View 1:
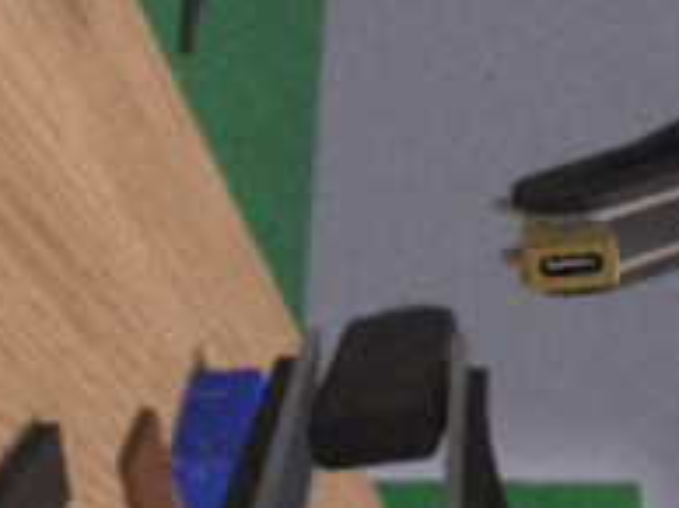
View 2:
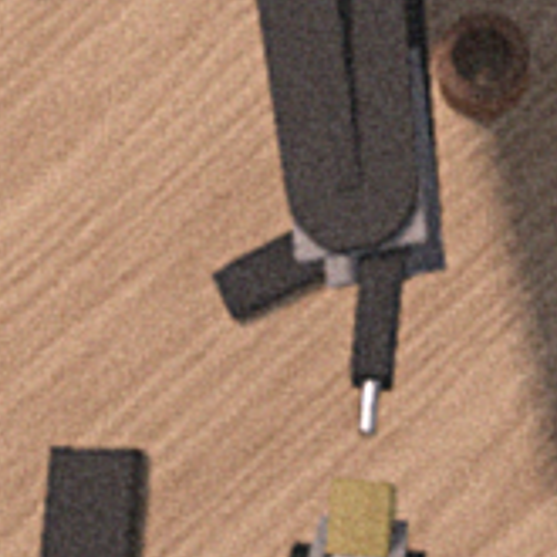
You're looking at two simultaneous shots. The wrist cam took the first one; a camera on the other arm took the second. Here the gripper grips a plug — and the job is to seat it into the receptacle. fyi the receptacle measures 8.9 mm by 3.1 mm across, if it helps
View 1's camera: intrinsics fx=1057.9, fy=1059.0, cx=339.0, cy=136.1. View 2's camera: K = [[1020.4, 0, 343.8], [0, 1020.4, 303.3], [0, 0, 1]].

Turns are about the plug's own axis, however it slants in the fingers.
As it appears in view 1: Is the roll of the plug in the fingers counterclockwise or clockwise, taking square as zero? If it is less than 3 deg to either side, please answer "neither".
Counterclockwise
